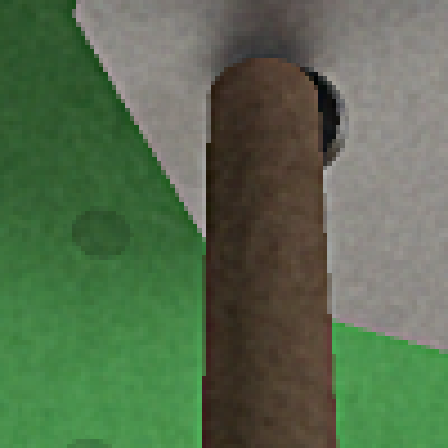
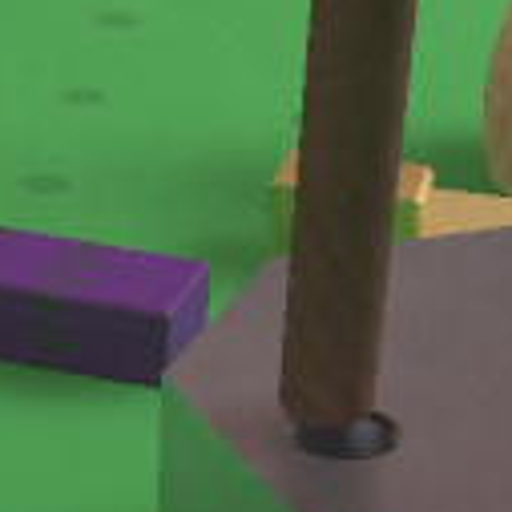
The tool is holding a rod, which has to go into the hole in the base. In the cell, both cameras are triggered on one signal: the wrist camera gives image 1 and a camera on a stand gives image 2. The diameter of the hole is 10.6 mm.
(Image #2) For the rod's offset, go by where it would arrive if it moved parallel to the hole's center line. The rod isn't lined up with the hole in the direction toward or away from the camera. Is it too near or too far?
Too far
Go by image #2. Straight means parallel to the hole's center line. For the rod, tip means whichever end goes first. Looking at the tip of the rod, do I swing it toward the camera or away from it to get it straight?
Toward
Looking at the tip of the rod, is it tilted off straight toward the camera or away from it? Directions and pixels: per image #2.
Away
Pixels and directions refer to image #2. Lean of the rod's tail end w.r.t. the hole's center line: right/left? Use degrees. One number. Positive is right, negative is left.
1
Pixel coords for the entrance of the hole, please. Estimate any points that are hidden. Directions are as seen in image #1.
[282, 123]
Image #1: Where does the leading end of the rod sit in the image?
[263, 92]
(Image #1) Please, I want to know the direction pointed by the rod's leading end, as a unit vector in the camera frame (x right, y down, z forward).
[-0.02, -0.65, 0.76]
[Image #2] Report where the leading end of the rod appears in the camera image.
[325, 407]
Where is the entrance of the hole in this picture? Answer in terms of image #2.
[342, 432]
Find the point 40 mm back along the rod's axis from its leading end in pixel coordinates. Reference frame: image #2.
[356, 79]
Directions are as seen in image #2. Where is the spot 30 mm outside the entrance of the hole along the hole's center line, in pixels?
[360, 161]
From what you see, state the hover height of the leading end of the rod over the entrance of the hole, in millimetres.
1 mm
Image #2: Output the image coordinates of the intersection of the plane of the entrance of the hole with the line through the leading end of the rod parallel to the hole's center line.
[325, 415]
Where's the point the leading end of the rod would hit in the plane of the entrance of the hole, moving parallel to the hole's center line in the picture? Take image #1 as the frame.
[263, 88]
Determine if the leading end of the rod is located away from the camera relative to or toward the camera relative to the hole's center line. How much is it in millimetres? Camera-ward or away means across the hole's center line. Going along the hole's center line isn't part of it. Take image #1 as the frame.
Toward, 4 mm
